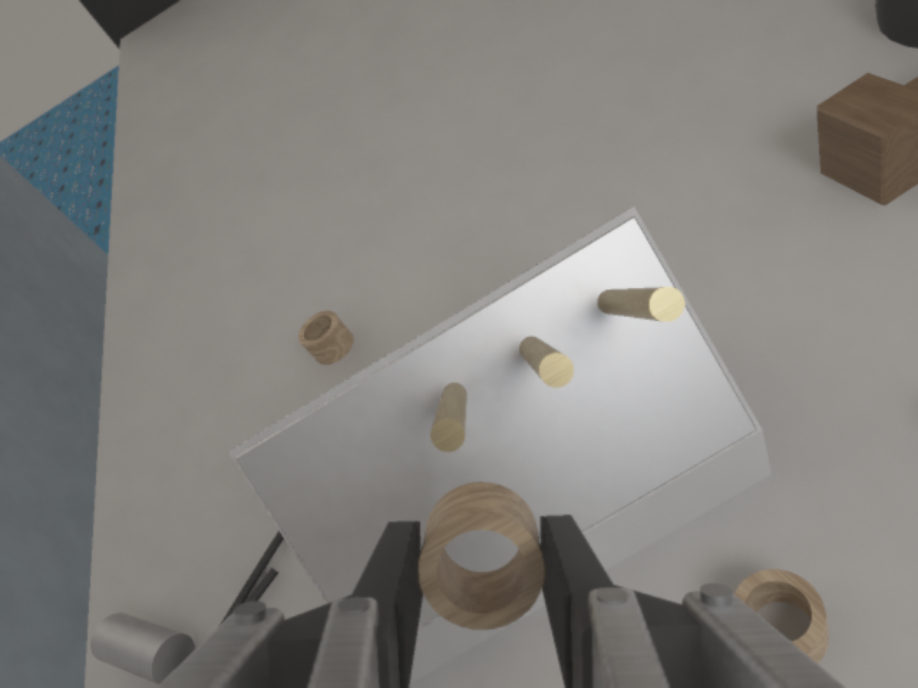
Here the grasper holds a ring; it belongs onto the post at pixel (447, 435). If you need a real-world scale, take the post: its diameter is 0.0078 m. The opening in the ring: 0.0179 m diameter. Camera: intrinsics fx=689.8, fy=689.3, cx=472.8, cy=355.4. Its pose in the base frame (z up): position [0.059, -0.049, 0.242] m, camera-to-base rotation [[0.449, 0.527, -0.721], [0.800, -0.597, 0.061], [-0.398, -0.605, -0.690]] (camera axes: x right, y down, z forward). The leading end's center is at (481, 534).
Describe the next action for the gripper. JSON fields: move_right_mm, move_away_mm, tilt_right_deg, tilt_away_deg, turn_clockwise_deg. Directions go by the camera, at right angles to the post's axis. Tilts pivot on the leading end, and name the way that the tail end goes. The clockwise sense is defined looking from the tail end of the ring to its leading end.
{"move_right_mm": -8.3, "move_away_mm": -21.8, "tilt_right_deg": 1, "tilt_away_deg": -5, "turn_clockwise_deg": 0}
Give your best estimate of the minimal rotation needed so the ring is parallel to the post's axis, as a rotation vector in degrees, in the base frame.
[-3, -3, 3]
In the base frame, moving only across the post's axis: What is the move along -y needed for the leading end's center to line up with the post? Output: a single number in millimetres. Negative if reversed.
-6.9
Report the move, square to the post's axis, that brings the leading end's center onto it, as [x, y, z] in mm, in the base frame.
[-13.6, 6.9, 17.7]
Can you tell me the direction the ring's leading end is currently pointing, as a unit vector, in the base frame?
[-0.79, 0.17, -0.58]
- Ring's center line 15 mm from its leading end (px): (481, 566)
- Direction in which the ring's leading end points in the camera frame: [0.02, -0.17, 0.99]
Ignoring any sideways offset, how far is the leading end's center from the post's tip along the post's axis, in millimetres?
Unclear when looking along the axis: probably 0 to 6 mm. A look from the side would settle it.
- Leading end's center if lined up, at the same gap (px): (447, 437)
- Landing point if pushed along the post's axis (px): (481, 530)
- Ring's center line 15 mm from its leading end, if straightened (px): (482, 560)
